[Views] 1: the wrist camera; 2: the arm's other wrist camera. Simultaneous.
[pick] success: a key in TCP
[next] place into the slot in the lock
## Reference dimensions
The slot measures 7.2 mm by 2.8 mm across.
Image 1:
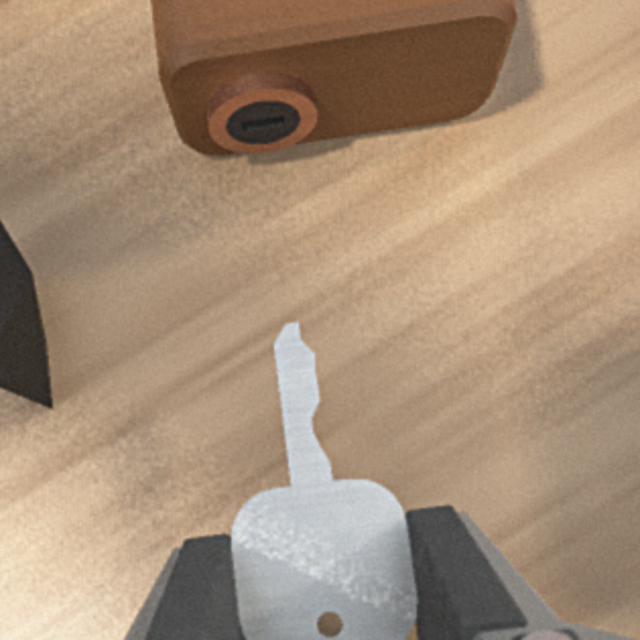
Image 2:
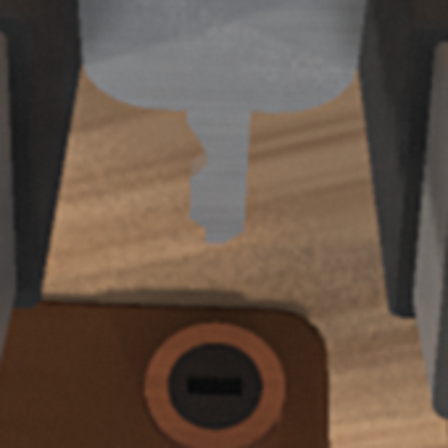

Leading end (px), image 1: [292, 325]
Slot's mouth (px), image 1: [263, 123]
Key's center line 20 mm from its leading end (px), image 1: [307, 445]
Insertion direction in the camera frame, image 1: [-0.12, -0.99, 0.12]
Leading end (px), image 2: [214, 236]
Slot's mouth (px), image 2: [215, 385]
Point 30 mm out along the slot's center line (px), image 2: [218, 262]
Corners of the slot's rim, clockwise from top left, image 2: [187, 374], [242, 376], [242, 396], [187, 394]
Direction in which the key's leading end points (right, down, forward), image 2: [-0.01, 0.67, 0.74]
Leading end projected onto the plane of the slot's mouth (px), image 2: [211, 382]
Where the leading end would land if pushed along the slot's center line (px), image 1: [266, 124]
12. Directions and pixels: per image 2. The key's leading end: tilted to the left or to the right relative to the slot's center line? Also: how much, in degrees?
0.2 degrees left
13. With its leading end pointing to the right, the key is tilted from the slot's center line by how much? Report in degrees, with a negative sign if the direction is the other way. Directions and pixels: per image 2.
-0.2
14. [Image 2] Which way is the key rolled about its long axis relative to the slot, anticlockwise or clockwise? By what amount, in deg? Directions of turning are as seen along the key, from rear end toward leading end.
0.4 degrees anticlockwise
